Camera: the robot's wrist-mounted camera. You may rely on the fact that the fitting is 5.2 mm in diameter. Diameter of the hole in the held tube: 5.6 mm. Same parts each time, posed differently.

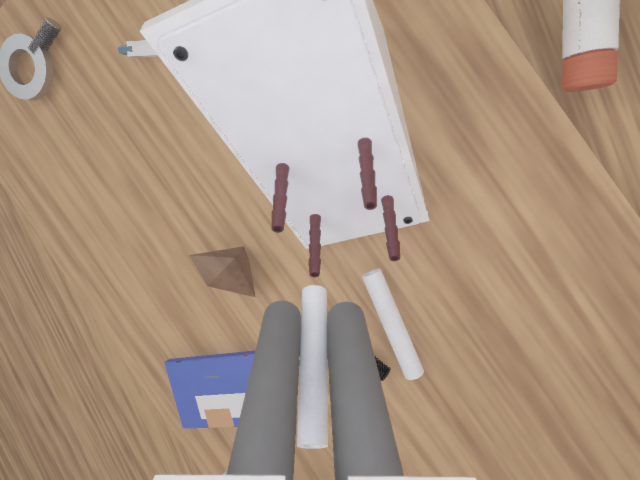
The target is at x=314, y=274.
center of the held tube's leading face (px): x=314, y=290
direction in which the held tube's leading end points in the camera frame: [0.00, -0.81, 0.59]
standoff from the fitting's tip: 7.1 mm

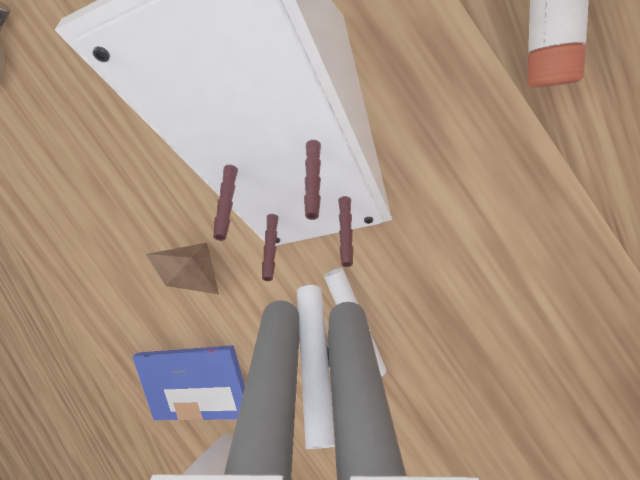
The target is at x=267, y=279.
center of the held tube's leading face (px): x=309, y=290
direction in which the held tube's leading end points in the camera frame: [-0.08, -0.85, 0.53]
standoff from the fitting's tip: 3.7 mm

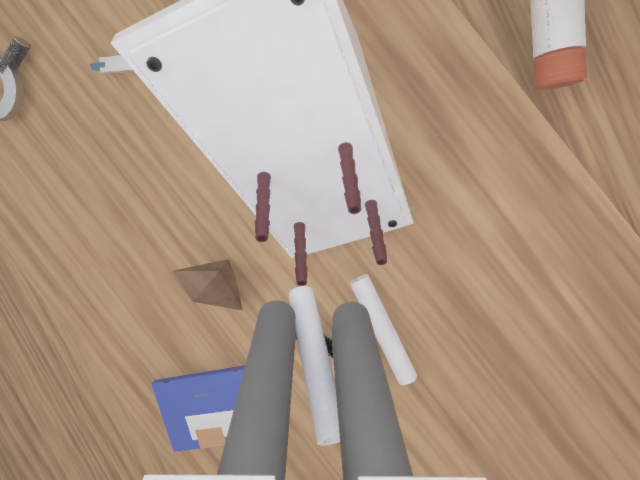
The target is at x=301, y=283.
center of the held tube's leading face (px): x=300, y=292
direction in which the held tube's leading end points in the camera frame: [-0.21, -0.74, 0.64]
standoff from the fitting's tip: 3.3 mm

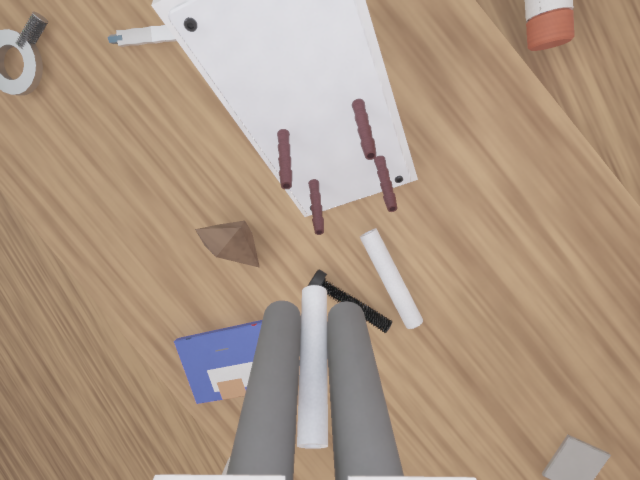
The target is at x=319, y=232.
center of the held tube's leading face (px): x=314, y=290
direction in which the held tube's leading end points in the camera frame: [0.00, -0.81, 0.59]
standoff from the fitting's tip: 27.9 mm
